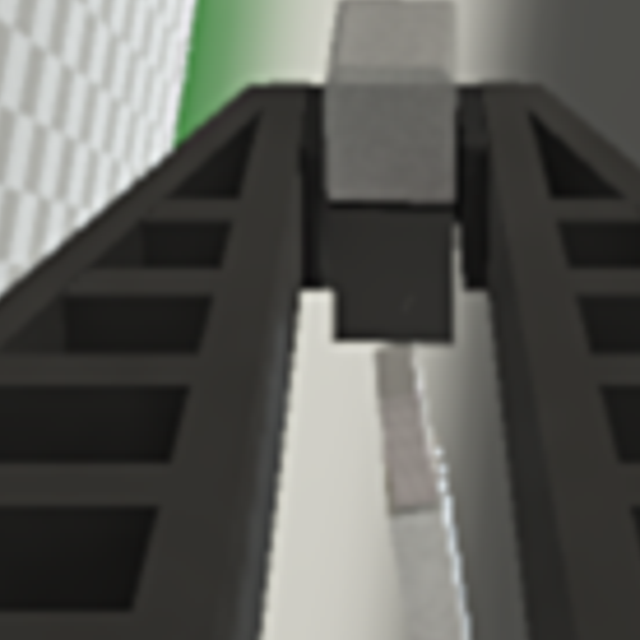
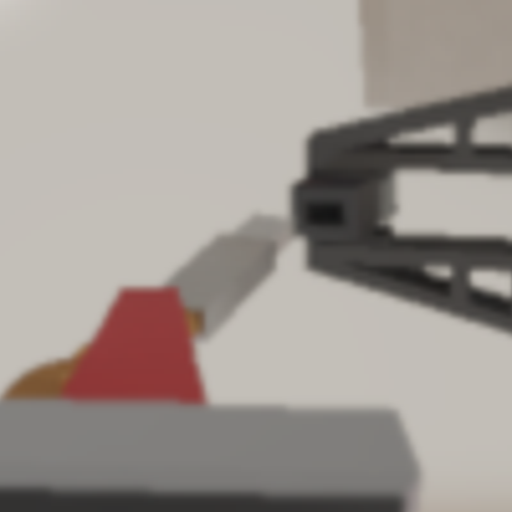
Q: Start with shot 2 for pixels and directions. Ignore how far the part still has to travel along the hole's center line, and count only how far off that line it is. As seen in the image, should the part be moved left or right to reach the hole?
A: Right
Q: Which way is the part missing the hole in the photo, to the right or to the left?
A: It's missing it to the left.
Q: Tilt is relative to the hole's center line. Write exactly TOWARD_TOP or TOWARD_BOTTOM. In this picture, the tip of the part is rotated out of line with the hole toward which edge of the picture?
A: TOWARD_TOP
